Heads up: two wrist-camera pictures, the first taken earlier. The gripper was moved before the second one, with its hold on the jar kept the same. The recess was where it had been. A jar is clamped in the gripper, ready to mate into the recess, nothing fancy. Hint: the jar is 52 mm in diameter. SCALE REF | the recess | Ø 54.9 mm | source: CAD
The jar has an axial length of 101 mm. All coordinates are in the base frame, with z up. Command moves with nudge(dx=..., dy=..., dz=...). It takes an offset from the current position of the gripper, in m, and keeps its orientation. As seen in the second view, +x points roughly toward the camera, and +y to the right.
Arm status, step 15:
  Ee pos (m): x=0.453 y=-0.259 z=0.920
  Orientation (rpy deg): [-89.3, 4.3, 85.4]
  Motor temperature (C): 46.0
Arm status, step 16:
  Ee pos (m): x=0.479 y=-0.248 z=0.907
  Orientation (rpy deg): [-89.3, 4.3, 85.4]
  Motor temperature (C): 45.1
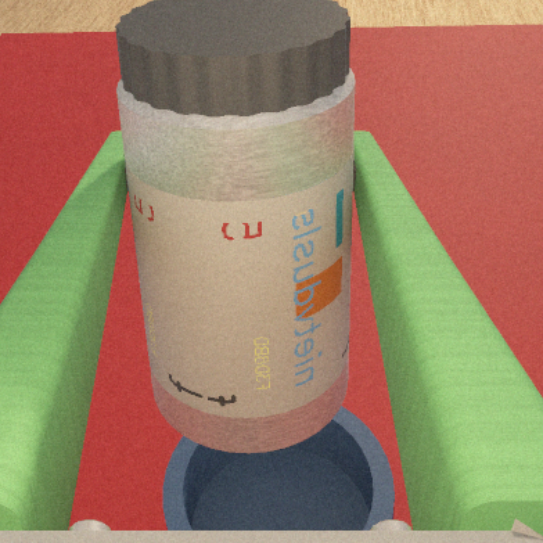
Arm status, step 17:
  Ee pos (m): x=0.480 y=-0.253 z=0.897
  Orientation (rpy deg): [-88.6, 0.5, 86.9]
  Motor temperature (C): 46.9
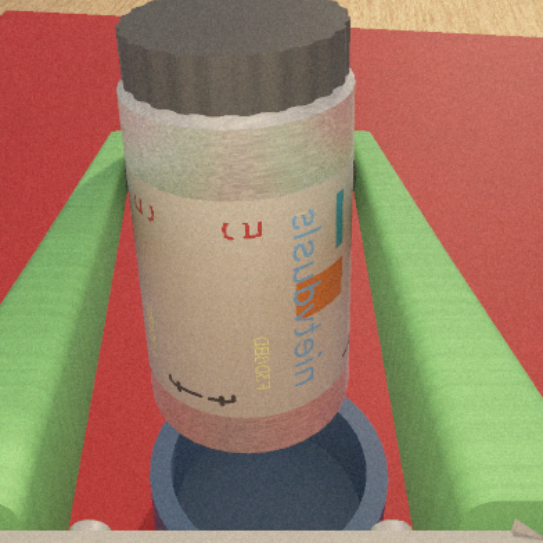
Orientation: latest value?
[-88.6, 0.5, 86.9]
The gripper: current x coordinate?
0.480
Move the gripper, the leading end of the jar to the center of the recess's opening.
nudge(dx=0.005, dy=0.005, dz=-0.028)
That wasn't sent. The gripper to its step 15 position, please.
nudge(dx=-0.027, dy=-0.006, dz=0.023)
